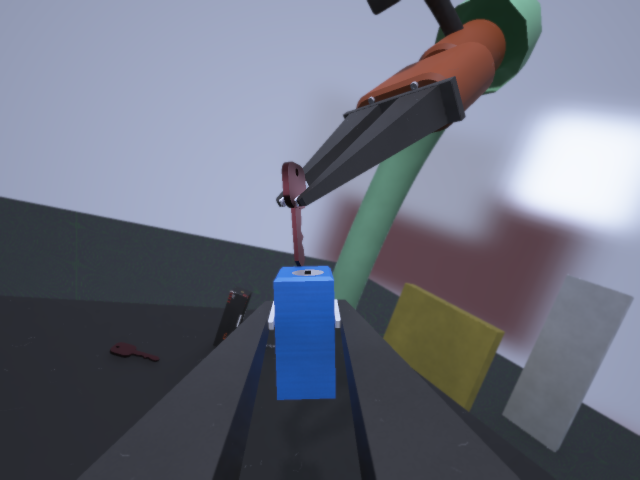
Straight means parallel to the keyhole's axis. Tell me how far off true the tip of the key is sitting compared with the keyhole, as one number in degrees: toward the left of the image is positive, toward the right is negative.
-3°

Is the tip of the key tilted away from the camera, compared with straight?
No

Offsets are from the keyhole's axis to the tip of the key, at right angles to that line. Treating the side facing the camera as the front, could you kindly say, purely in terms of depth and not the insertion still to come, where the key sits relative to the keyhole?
Behind it

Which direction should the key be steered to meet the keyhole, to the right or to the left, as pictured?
It should be steered to the right.

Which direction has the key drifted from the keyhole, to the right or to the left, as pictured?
It has drifted to the left.

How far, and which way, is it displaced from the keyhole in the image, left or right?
4 mm left
